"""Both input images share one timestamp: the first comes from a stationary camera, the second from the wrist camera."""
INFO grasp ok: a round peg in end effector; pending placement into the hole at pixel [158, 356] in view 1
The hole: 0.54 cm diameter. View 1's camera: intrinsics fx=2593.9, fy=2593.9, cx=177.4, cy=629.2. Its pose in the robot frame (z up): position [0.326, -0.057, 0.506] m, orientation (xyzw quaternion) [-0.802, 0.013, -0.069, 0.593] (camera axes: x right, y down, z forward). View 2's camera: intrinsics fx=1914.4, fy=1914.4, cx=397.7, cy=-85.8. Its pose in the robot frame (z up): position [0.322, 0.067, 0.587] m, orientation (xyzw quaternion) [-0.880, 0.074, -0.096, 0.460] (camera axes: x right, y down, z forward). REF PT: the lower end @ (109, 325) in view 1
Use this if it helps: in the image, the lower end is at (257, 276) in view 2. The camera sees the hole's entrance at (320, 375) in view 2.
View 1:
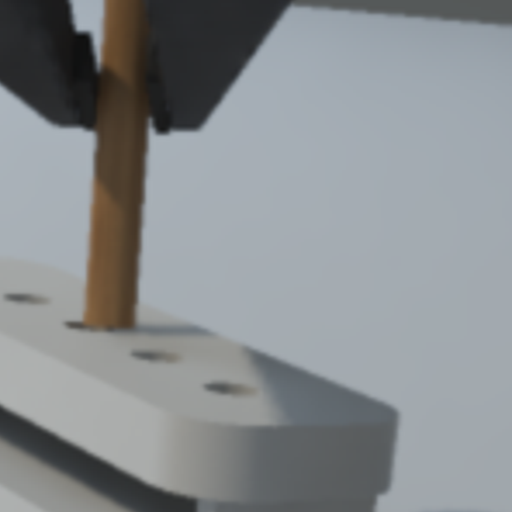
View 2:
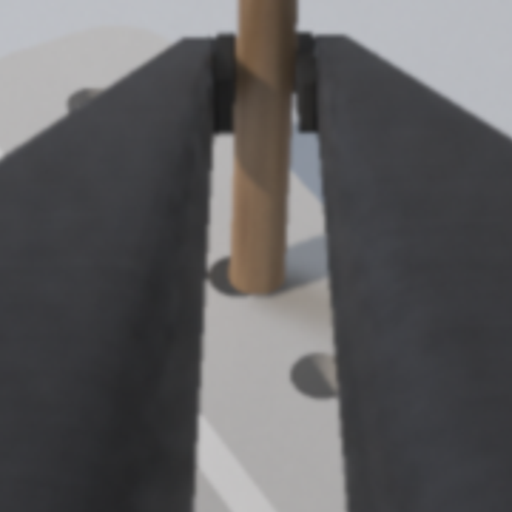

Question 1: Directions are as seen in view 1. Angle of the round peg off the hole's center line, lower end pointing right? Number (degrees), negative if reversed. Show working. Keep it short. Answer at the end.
Lower end at (109, 325)
30 mm back along its center line: (130, 7)
If it were straight, that would be at (137, 8)
The difference has a component of 7.6 px left
At about 10.64 px/mm, that's 7.6 / 10.64 = 0.7 mm
Its top leans asin(0.7 / 30) = 1° that way, so its lower end points right
Answer: 1
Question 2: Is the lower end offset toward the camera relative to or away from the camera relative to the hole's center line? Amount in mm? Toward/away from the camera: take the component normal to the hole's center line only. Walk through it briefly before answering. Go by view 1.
View 1: lower end at (109, 325), hole at (158, 356)
View 2: lower end at (257, 276), hole at (320, 375)
Let g be the gap along the axis, d the offset away from view 1's camera, and s the offset to the right in view 1
s ≈ -4.9 mm
In view 1 it looks 2.5 mm out along the axis: 0.98 g + 0.19 d = 2.5
In view 2 it looks 8.2 mm out along the axis: 0.67 g + 0.73 d + 0.12 s = 8.2
Solving: g = 0.3 mm, d = 11.8 mm
Answer: away, 11.8 mm
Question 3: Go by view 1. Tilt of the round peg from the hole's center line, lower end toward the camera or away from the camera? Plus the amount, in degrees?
toward, 5°
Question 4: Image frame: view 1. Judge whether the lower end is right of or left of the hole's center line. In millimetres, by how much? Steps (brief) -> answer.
Lower end at (109, 325), hole at (158, 356)
Gap along the axis ≈ 0.4 mm
Pushed straight in, it lands at (109, 328)
Its miss has a component of 51.5 px left
Scale that way ≈ 10.55 px/mm
Offset = 51.5 / 10.55 = 4.9 mm
Answer: left, 4.9 mm
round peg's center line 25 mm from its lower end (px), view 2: (266, 48)
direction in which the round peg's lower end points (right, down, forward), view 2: [-0.07, 0.87, 0.49]
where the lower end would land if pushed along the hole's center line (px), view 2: (257, 278)
